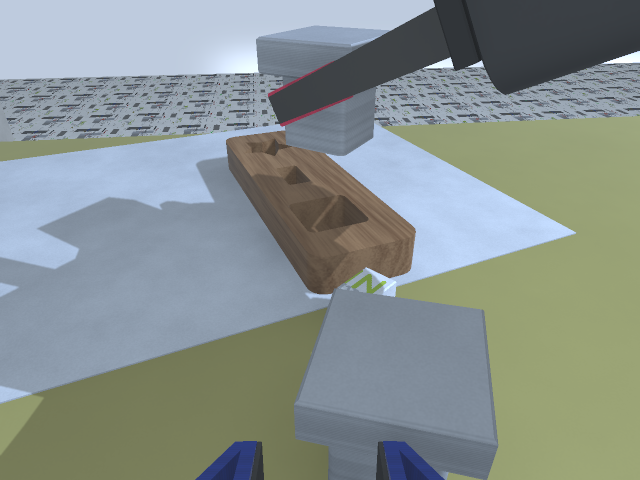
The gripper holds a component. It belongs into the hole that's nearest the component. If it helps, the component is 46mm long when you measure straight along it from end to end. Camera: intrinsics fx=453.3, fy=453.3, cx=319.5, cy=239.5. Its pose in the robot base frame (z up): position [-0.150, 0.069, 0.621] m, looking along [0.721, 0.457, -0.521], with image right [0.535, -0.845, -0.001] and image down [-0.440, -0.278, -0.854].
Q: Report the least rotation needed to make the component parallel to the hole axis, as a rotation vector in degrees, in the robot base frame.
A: [0, 0, 0]
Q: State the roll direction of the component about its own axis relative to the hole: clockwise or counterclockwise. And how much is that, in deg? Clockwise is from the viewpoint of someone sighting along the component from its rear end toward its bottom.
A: 35 degrees counterclockwise
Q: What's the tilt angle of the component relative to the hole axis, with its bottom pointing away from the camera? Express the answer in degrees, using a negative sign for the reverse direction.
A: 0
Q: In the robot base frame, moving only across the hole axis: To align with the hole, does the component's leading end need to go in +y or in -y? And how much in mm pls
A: 1.1 mm +y
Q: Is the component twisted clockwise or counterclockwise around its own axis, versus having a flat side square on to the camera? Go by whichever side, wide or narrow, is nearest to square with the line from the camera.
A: Clockwise
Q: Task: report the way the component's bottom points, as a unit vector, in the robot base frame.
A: [0.01, -0.01, -1.00]
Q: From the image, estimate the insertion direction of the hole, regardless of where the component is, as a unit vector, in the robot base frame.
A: [0.00, 0.00, -1.00]
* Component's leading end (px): (330, 140)
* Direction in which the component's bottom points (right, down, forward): [0.01, 0.85, 0.52]
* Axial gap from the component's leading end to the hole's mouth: 38.8 mm
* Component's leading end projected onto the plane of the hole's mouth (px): (329, 212)
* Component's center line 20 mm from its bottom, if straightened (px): (330, 97)
